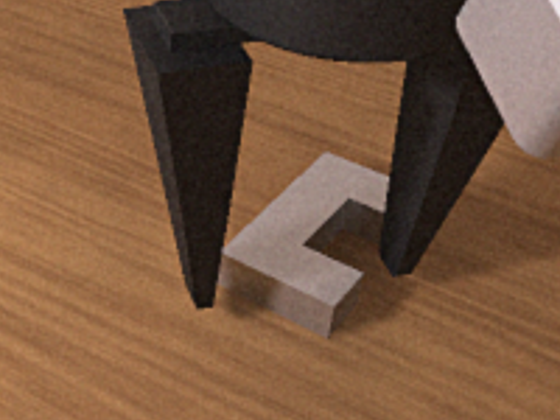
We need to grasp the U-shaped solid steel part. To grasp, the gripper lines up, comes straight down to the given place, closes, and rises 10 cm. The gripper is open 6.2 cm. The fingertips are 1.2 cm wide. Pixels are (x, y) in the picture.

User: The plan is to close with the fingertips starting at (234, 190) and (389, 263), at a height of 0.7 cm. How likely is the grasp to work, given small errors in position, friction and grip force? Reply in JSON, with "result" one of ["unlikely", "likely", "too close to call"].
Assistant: {"result": "likely"}
